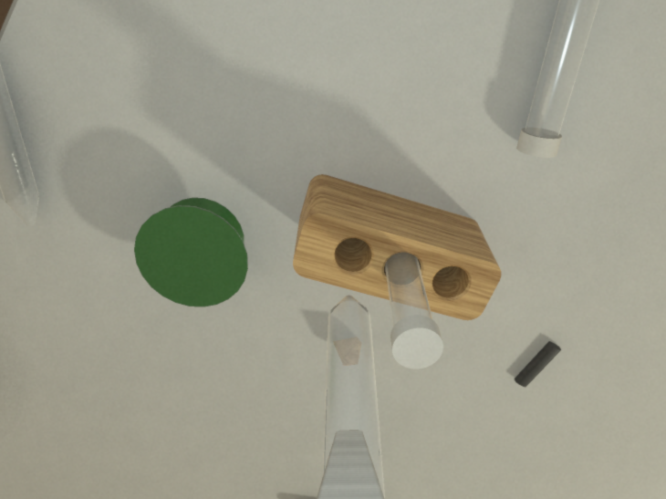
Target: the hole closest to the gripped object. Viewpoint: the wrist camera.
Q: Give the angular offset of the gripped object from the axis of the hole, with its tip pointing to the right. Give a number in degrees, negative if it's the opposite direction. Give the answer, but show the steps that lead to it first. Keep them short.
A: Tip at (348, 299)
50 mm back along its center line: (351, 394)
If it were straight, that would be at (351, 394)
The difference has a component of 0.0 px to the left
At about 3.63 px/mm, that's 0.0 / 3.63 = 0.0 mm
Its tail end leans asin(0.0 / 50) = 0° that way
Answer: 0
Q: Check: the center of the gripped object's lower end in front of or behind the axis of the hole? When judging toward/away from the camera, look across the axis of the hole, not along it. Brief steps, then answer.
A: Tip at (348, 299), hole at (353, 256)
Gap along the axis ≈ 37.7 mm
Pushed straight in, it lands at (347, 250)
Its miss has a component of 5.5 px toward the viewer
Scale that way ≈ 2.21 px/mm
Offset = 5.5 / 2.21 = 2.5 mm
Answer: In front
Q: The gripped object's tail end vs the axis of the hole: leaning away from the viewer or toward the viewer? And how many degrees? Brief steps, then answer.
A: Tip at (348, 299)
50 mm back along its center line: (351, 394)
If it were straight, that would be at (351, 394)
The difference has a component of 0.0 px toward the viewer
At about 2.76 px/mm, that's 0.0 / 2.76 = 0.0 mm
Its tail end leans asin(0.0 / 50) = 0° that way
Answer: 0°
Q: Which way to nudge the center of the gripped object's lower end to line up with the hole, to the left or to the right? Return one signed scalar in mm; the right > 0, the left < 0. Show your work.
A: Tip at (348, 299), hole at (353, 256)
Gap along the axis ≈ 37.7 mm
Pushed straight in, it lands at (347, 250)
Its miss has a component of 5.1 px to the left
Scale that way ≈ 2.46 px/mm
Offset = 5.1 / 2.46 = 2.1 mm
Answer: +2.1
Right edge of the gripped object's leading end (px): (353, 299)
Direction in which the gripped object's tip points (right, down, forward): [-0.01, -0.56, 0.83]
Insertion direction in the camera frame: [-0.01, -0.56, 0.83]
